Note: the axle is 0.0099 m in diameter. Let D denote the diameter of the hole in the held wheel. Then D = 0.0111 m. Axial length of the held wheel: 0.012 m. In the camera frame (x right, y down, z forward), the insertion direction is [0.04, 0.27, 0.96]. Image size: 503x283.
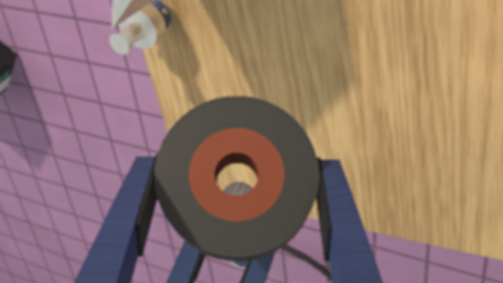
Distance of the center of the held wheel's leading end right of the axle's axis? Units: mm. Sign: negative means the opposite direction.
0
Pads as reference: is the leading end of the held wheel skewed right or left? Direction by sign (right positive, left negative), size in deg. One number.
-0.3
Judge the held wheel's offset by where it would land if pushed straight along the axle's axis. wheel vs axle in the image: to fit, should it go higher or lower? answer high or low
low
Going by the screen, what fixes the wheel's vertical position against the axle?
Bring it lower
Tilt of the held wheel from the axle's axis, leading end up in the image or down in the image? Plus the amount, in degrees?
0.0 degrees
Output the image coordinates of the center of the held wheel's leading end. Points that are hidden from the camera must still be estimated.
(237, 183)
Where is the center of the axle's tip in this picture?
(238, 199)
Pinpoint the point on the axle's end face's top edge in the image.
(238, 181)
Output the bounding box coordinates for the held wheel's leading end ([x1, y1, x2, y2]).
[160, 110, 314, 261]
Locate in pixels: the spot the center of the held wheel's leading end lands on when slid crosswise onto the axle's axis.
(238, 198)
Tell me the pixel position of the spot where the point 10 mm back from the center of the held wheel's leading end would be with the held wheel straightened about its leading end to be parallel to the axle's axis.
(236, 175)
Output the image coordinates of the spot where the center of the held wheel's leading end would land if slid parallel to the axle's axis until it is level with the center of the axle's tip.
(237, 184)
